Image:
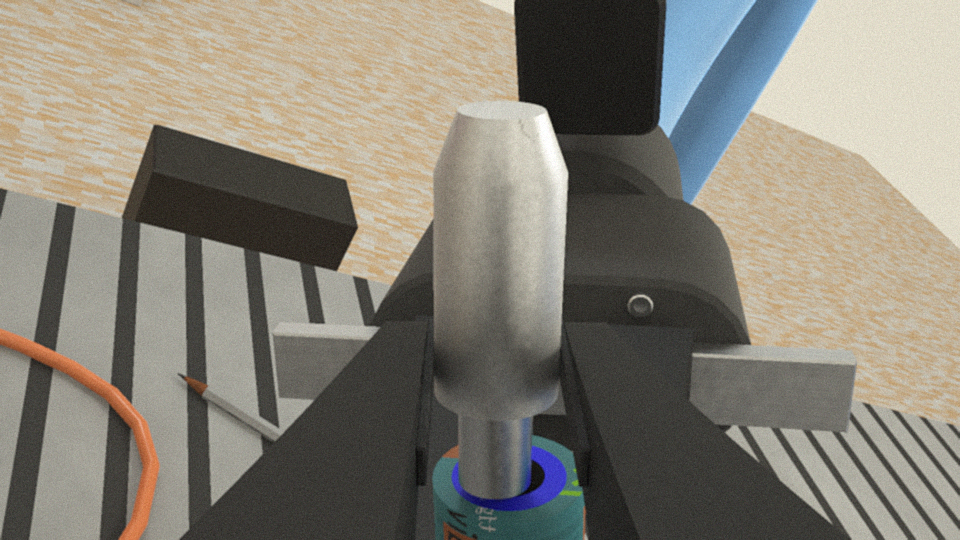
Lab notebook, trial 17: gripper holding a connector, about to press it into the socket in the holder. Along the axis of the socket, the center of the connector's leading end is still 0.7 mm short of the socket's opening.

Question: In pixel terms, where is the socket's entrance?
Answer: [509, 475]
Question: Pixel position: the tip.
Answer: [494, 487]
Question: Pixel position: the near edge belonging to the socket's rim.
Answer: [509, 497]
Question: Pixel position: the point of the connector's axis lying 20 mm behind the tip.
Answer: [497, 345]
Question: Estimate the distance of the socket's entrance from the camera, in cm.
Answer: 13.4 cm
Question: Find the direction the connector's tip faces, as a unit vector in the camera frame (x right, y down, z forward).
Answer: [-0.01, 0.93, 0.36]
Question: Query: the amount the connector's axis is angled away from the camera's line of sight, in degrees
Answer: 57 degrees
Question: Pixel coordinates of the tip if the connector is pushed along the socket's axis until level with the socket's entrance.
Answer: [494, 492]
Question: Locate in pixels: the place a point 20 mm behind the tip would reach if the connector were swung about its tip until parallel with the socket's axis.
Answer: [491, 349]
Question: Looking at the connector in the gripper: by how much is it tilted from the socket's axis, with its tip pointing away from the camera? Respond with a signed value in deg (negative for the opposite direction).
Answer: -3
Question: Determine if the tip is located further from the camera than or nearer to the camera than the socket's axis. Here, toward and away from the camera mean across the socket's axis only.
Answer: Nearer
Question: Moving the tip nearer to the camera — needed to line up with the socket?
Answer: No
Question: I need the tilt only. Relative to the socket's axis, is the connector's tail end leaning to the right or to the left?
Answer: Right
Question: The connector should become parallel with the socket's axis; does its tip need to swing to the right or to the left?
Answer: Right
